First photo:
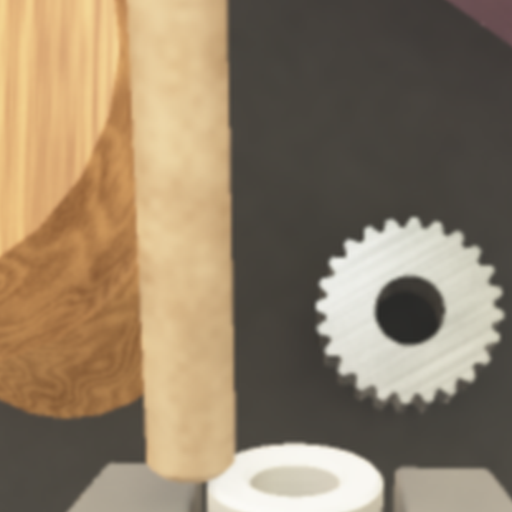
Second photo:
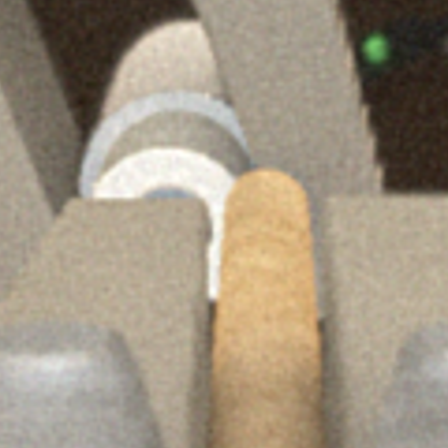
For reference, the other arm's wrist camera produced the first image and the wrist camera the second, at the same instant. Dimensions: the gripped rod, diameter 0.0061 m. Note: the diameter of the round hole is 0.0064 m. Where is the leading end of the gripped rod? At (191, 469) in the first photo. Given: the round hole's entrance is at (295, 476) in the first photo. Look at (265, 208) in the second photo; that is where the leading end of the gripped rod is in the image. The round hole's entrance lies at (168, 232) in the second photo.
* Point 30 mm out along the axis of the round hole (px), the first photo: (296, 31)
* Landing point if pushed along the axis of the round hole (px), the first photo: (191, 472)
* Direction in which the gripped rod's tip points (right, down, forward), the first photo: [0.00, 0.92, 0.40]
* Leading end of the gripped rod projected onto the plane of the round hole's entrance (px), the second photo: (265, 207)
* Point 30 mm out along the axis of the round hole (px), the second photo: (143, 358)
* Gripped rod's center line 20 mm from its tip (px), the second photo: (266, 287)
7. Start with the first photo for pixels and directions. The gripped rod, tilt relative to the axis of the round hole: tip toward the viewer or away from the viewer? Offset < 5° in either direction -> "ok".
ok
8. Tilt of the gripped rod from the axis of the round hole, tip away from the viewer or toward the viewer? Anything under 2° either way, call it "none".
none
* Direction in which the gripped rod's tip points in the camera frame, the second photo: [0.00, -0.26, 0.97]
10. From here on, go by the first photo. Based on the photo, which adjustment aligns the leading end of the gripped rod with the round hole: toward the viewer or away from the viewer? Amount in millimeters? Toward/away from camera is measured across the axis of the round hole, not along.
Toward, 1 mm
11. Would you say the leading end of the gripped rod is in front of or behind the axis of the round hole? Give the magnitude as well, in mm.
Behind, 1 mm
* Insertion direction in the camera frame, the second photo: [0.01, -0.25, 0.97]
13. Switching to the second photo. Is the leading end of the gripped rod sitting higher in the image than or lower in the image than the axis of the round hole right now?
Higher
